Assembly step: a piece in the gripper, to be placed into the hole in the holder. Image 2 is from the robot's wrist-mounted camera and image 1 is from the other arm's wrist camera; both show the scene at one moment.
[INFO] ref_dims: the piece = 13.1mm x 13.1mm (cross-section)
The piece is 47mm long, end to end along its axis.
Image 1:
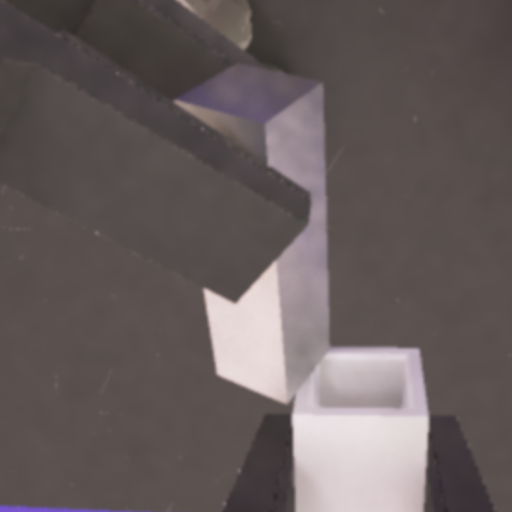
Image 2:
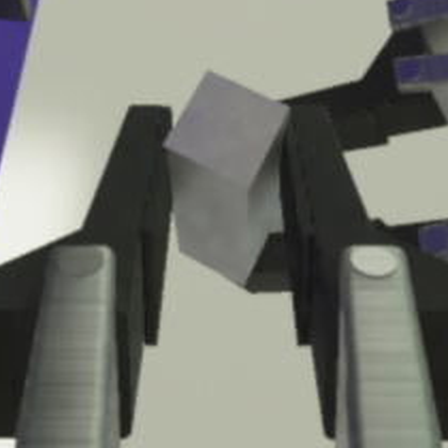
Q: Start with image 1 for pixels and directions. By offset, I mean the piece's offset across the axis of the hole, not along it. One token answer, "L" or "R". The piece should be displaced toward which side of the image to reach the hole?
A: R
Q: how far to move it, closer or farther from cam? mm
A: closer, 1 mm
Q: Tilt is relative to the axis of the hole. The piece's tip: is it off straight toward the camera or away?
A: Away, by 15°.
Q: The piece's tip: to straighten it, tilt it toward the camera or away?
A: Toward, by 15°.
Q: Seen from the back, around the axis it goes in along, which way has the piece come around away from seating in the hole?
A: Clockwise
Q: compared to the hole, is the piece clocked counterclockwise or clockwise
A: clockwise
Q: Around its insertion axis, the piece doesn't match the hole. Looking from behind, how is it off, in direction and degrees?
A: Clockwise by 27°
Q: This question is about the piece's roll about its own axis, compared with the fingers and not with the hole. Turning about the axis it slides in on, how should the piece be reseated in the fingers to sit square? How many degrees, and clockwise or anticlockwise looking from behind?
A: 27 degrees anticlockwise
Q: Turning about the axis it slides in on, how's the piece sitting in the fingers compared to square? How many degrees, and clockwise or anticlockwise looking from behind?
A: 27 degrees clockwise
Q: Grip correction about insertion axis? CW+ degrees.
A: -27°
